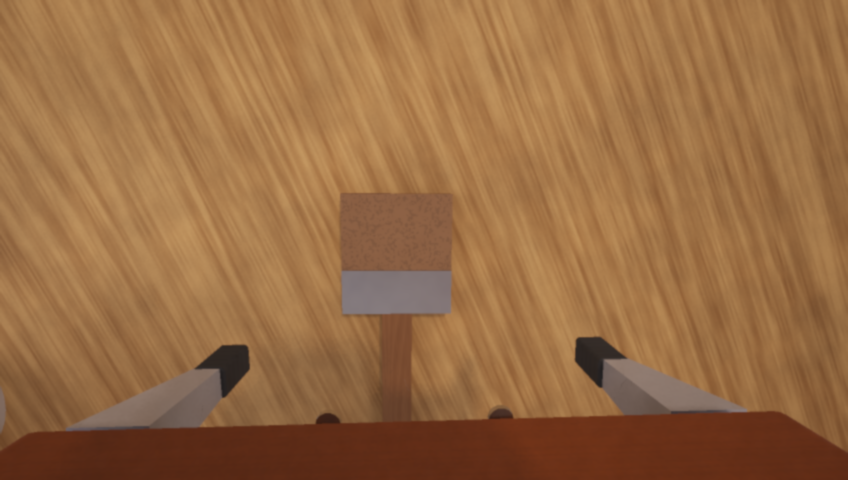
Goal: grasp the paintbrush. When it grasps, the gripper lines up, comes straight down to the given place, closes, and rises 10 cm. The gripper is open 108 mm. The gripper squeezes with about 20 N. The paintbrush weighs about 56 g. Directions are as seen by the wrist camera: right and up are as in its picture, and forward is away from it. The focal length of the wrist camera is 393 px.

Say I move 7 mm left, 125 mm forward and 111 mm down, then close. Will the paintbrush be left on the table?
No

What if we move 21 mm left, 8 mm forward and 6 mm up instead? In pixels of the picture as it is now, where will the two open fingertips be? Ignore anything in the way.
(200, 334) and (508, 328)

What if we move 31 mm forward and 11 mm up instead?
(283, 308) and (546, 303)

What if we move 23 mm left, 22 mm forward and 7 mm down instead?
(216, 358) and (494, 352)

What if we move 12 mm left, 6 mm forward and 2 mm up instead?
(222, 345) and (533, 338)

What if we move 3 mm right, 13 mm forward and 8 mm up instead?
(273, 323) and (567, 317)

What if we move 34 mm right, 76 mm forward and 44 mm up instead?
(379, 229) and (583, 226)

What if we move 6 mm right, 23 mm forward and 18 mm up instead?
(290, 293) and (566, 288)

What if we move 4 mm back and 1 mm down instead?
(243, 364) and (579, 357)
